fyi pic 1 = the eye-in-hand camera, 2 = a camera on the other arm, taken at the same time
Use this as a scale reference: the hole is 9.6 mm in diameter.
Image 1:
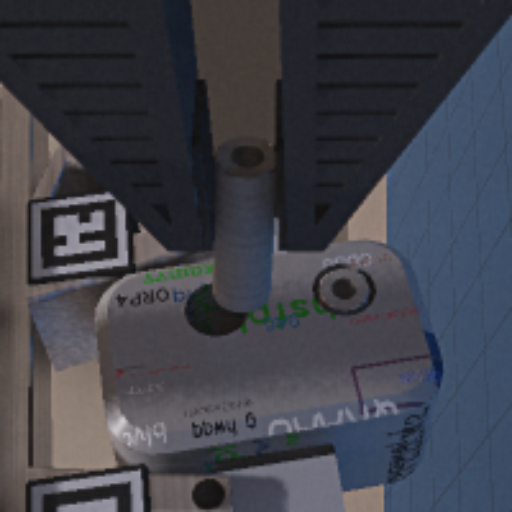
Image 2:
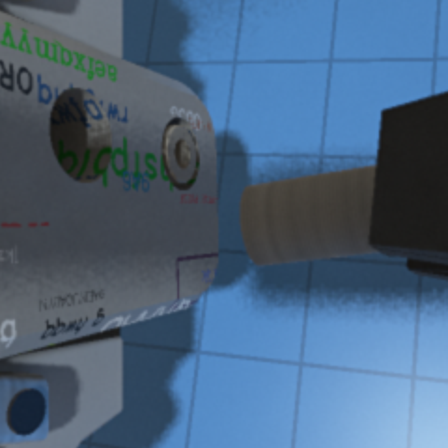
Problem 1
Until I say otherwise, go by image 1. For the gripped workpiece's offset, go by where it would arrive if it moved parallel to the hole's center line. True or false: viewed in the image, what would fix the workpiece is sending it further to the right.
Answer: False
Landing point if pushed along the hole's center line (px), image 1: [244, 360]
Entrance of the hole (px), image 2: [82, 135]
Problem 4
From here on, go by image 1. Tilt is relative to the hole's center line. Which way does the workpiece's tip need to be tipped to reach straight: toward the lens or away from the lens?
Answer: Away from the lens, by 6.5°.
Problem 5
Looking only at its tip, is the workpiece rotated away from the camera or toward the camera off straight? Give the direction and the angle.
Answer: Toward the camera, 6.5°
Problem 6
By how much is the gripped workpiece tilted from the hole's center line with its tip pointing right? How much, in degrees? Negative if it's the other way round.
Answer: -3.1
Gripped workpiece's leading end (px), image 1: [241, 290]
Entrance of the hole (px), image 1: [216, 309]
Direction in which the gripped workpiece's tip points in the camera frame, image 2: [-0.93, 0.11, 0.36]
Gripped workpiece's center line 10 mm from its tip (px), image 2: [361, 211]
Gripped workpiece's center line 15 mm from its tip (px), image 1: [245, 209]
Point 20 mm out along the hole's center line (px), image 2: [263, 116]
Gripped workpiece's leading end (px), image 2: [255, 225]
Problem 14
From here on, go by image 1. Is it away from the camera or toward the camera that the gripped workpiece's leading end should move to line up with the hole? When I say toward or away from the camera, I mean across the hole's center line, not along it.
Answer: Away
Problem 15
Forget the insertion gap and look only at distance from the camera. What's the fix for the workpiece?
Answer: Move it away from the camera.
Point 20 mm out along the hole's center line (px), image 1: [211, 226]
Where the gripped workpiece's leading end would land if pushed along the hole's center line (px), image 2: [102, 229]
